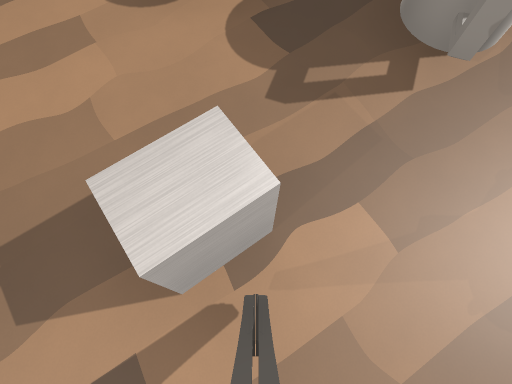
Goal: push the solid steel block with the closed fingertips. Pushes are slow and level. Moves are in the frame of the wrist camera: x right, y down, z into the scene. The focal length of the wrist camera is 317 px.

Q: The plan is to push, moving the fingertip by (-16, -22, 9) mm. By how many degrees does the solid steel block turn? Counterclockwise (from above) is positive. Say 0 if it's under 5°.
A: 0

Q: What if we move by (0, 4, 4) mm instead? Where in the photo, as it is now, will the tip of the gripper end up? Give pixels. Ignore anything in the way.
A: (255, 305)

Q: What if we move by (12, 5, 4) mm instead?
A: (283, 308)

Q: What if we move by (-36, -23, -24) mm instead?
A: (150, 256)
